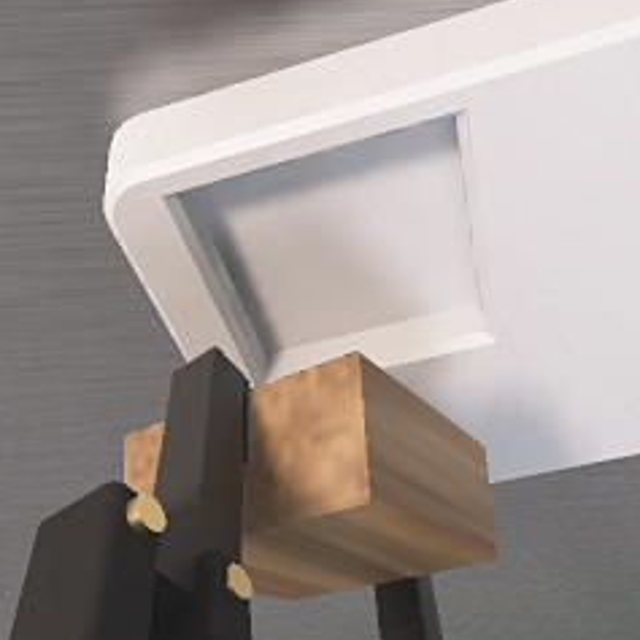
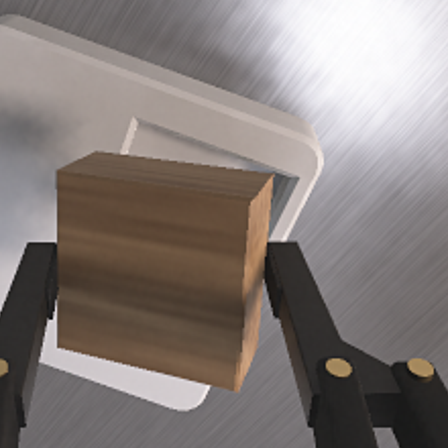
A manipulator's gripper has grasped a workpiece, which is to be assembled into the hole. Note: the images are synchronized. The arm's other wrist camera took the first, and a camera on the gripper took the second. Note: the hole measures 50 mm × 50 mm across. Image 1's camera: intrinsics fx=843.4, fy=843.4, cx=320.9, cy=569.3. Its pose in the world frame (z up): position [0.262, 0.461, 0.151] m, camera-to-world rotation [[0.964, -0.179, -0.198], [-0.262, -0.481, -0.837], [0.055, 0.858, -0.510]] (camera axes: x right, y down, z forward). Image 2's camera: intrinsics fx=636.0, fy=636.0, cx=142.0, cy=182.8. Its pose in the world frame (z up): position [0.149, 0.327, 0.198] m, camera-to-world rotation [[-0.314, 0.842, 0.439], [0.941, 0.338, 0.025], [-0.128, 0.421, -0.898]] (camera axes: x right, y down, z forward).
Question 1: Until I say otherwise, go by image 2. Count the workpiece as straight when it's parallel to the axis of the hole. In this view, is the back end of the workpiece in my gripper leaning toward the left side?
Yes

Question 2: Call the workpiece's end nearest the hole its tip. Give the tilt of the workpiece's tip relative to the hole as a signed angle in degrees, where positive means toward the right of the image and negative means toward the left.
+15°

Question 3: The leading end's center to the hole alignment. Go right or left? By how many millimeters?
1.5 mm right

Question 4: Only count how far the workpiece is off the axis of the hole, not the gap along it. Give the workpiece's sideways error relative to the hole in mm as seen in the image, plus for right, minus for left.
-1.5 mm

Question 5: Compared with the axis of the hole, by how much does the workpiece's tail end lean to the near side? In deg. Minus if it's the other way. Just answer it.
8

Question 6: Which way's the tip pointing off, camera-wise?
Away from the camera.

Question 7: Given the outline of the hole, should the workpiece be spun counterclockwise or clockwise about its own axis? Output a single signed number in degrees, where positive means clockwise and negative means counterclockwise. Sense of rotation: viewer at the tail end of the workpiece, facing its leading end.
19

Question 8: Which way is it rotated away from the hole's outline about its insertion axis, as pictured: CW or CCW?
CCW

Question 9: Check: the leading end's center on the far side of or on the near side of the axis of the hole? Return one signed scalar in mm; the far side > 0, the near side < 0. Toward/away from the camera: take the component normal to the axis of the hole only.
-10.4

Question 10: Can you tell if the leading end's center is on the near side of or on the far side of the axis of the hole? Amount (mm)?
10.4 mm to the near side
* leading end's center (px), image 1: [312, 438]
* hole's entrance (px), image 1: [346, 276]
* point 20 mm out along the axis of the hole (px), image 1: [354, 350]
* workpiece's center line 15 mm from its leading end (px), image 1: [317, 517]
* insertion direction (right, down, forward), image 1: [-0.05, -0.86, 0.51]
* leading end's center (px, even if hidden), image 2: [177, 247]
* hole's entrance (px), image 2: [186, 219]
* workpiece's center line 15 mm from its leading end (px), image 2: [157, 268]
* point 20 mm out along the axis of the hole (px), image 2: [181, 251]
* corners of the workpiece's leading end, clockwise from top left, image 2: [100, 153], [270, 175], [255, 342], [97, 308]
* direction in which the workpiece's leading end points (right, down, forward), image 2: [0.36, -0.25, 0.90]
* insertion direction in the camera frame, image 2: [0.13, -0.42, 0.90]
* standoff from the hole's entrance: 35.1 mm
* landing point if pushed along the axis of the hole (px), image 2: [185, 190]
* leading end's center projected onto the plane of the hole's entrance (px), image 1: [304, 302]

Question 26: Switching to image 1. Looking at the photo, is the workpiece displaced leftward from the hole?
Yes
